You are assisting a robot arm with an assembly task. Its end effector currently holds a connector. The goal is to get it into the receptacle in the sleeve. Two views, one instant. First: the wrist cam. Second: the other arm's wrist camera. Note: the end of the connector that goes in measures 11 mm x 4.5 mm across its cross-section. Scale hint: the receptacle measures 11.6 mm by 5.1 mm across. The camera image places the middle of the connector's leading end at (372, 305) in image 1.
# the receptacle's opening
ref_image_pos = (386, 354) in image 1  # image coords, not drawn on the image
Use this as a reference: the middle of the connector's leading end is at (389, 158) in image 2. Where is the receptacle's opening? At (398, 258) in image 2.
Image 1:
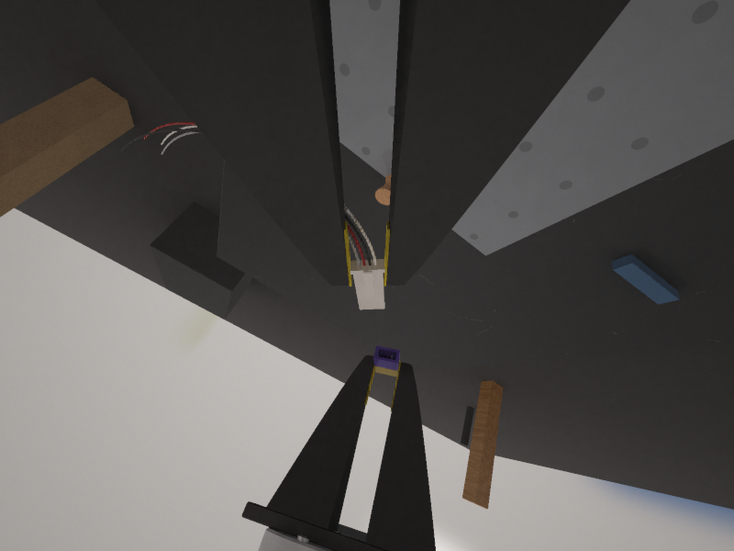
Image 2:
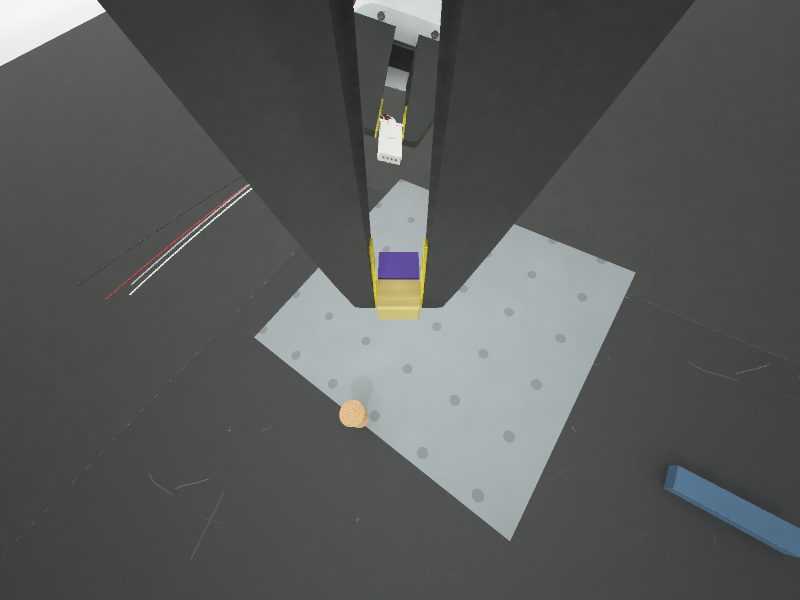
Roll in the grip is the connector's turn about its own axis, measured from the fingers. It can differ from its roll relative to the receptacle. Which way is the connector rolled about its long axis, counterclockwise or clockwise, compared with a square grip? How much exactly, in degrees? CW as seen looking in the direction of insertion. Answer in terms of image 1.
0.0°
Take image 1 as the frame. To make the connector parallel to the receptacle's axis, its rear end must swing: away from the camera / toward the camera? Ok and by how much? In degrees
0.0°
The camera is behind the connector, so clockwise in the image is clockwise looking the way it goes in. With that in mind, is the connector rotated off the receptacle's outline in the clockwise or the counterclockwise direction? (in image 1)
It's rotated off in the counterclockwise direction.
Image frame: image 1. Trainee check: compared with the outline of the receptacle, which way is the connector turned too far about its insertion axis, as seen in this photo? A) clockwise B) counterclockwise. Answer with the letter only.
B
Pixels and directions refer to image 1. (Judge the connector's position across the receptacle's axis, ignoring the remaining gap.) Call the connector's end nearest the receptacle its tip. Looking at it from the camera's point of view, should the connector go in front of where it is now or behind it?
behind
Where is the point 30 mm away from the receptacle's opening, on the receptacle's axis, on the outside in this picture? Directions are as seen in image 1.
(385, 330)
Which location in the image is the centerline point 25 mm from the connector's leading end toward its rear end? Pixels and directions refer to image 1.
(367, 268)
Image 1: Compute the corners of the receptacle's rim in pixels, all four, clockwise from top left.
(378, 348), (397, 352), (395, 360), (376, 356)
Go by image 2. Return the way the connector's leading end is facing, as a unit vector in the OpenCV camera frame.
[0.00, 0.85, -0.53]
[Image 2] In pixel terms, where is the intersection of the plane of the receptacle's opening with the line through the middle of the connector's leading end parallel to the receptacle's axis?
(386, 253)
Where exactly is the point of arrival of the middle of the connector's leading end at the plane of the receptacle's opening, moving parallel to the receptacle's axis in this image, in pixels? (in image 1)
(378, 357)
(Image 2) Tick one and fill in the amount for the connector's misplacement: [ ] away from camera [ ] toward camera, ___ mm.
Toward camera, 2.8 mm
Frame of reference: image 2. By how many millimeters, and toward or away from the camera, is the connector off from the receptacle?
2.8 mm toward the camera.
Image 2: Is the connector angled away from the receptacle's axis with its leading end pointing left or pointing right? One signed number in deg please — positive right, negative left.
0.0
